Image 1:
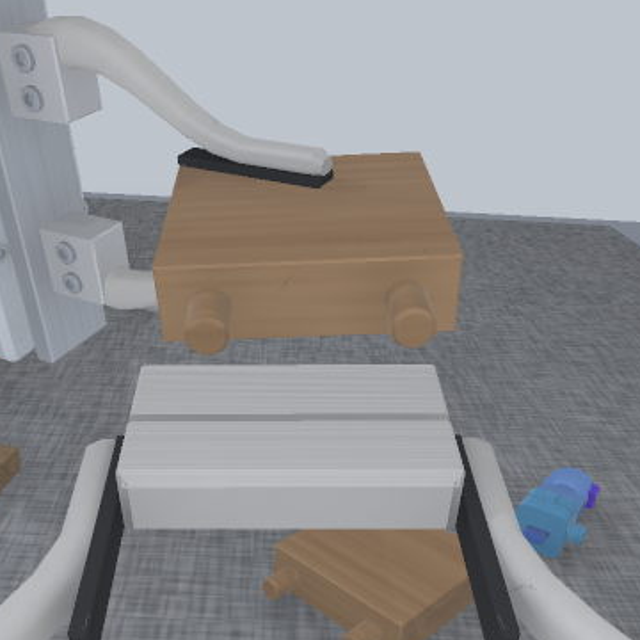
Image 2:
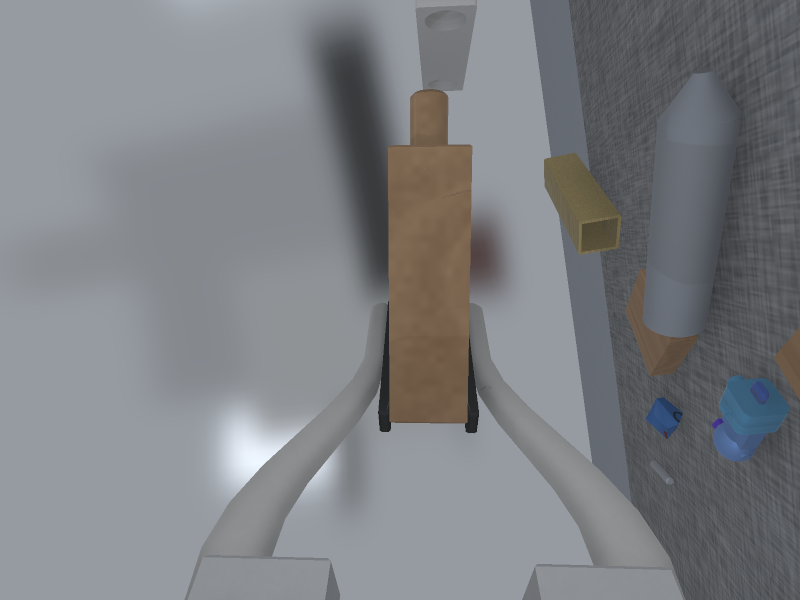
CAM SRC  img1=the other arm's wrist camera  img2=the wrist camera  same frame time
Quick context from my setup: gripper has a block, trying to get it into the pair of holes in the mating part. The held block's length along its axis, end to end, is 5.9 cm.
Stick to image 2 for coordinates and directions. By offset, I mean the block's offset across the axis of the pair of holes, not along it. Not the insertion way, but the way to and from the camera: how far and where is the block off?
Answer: 3.5 mm too far from the camera

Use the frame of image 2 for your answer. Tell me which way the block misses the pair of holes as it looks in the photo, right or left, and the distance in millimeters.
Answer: Left, 3.4 millimeters

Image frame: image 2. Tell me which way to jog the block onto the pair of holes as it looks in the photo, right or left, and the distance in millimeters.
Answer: Right, 3.4 millimeters

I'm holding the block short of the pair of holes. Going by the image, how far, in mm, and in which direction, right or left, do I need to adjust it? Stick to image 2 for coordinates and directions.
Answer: 3.4 mm, right
